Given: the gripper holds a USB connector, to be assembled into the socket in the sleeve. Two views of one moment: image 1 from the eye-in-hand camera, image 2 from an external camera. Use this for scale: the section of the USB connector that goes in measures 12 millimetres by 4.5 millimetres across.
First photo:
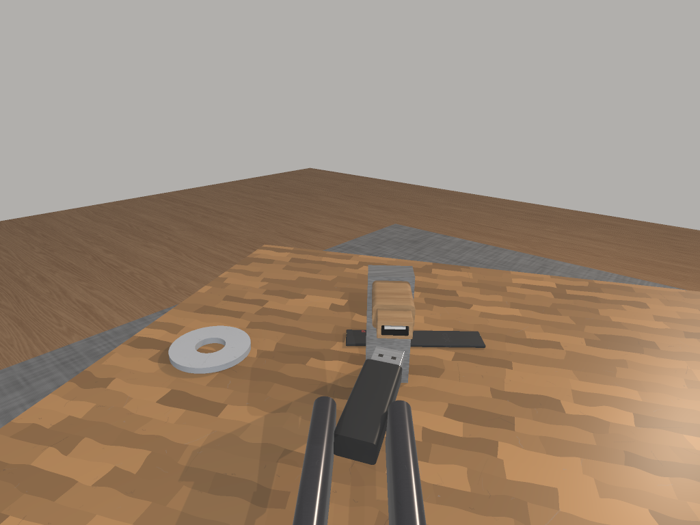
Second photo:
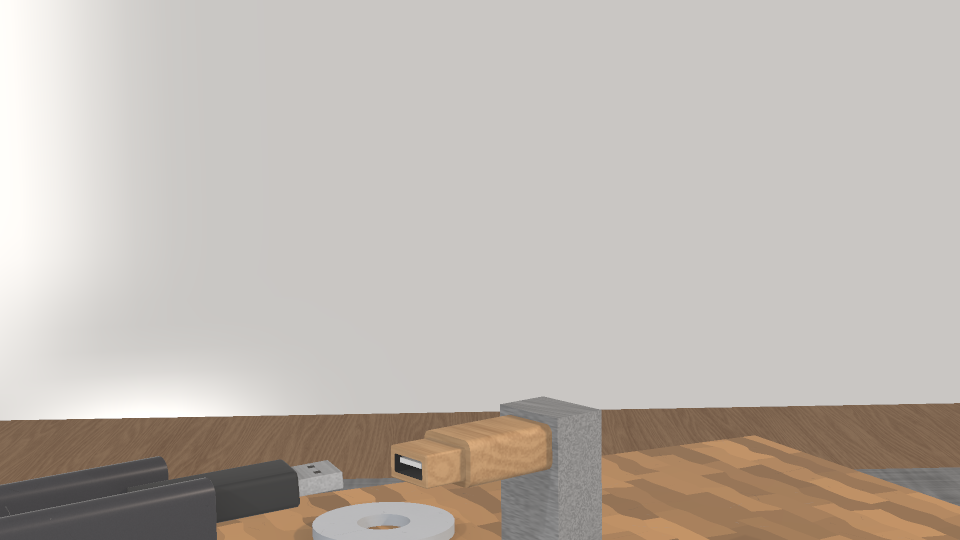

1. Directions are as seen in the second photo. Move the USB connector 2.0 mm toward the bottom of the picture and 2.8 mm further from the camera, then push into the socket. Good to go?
No. That move goes the wrong way. Tilt the USB connector's tail end 15.2° nearer to the camera, pivoting on its tip. Move the USB connector 2.0 mm toward the bottom of the picture and 2.8 mm nearer to the camera. Then slide it straight in.
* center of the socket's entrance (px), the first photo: [395, 330]
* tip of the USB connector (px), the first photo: [389, 353]
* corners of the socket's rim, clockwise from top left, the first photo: [381, 325], [409, 326], [408, 335], [381, 335]
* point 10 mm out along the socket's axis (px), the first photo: [396, 342]
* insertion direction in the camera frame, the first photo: [0.04, -0.36, 0.93]
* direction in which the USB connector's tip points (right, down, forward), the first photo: [0.29, -0.40, 0.87]
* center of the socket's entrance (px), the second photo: [408, 466]
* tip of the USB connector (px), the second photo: [335, 473]
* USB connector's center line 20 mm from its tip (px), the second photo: [260, 488]
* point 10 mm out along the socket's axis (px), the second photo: [376, 473]
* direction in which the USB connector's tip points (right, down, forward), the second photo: [0.91, -0.12, 0.39]
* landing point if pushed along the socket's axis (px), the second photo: [400, 460]
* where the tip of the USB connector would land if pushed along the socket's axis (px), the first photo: [388, 328]
